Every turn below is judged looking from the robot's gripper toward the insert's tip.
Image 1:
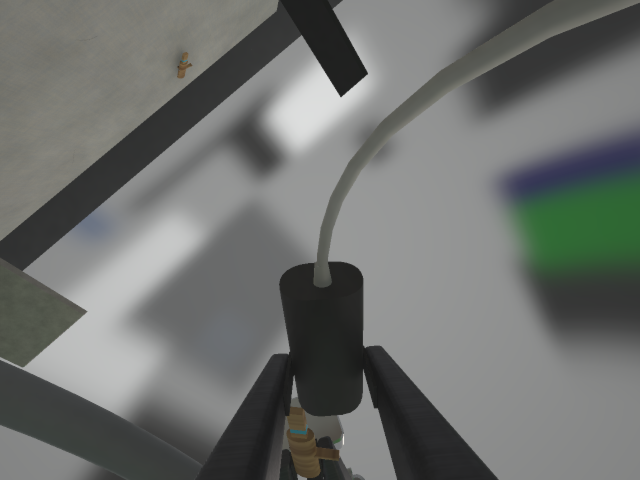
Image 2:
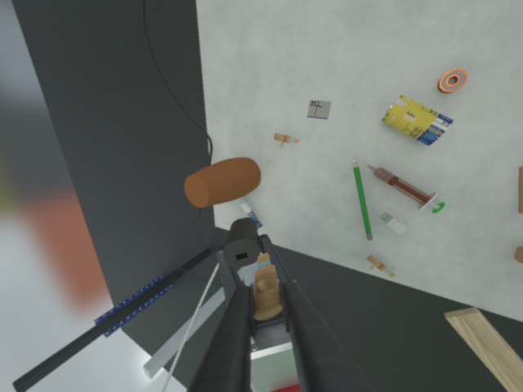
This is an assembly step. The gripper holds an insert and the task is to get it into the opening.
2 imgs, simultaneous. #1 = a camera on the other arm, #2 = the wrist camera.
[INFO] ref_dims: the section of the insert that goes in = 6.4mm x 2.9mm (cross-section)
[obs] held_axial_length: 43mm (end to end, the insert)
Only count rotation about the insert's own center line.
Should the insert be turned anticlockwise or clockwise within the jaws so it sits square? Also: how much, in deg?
Clockwise, 21.4°
